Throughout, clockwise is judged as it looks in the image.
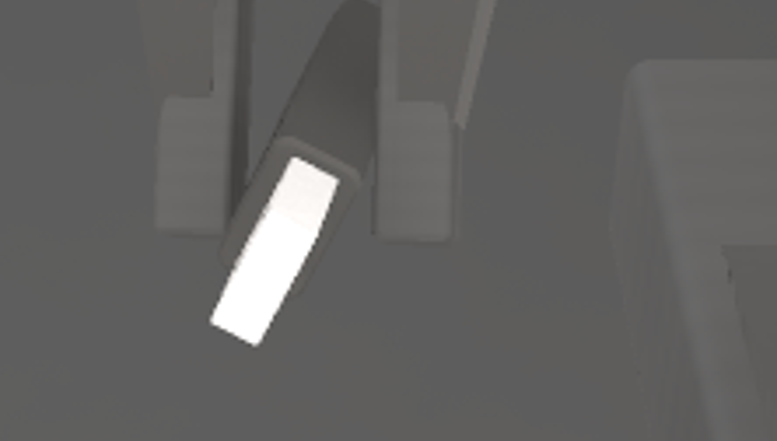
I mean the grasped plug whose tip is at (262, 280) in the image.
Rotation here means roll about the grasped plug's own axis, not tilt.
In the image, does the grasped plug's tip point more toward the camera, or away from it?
Toward
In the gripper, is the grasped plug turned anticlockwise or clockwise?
Clockwise
